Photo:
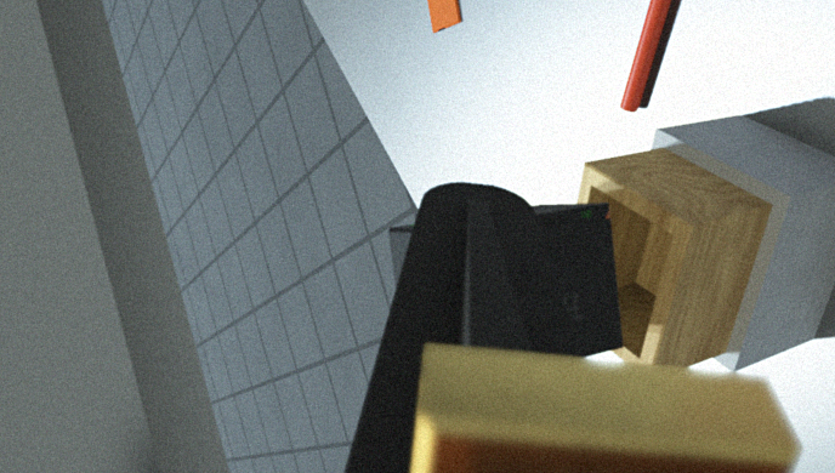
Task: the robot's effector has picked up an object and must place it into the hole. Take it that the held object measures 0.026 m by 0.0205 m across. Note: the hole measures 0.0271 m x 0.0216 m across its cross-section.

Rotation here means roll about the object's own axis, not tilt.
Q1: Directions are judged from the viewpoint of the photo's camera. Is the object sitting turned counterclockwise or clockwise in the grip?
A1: counterclockwise
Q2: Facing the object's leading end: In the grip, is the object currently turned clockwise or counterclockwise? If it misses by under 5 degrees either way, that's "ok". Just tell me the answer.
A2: clockwise
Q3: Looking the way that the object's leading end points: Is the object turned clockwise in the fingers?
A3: no
